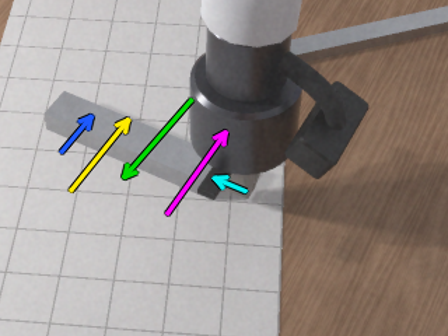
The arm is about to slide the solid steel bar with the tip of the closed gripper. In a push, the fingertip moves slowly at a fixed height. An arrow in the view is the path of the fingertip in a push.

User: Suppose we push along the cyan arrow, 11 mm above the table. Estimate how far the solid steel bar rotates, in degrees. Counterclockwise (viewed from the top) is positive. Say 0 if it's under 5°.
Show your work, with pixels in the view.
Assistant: The push goes from [245, 191] to [214, 178].
In the view, it goes mostly left.
The center of mass is at [134, 143].
The push's line passes through the center of mass.
Pushing left, through the center of mass, slides it with almost no turn.
Answer: 0
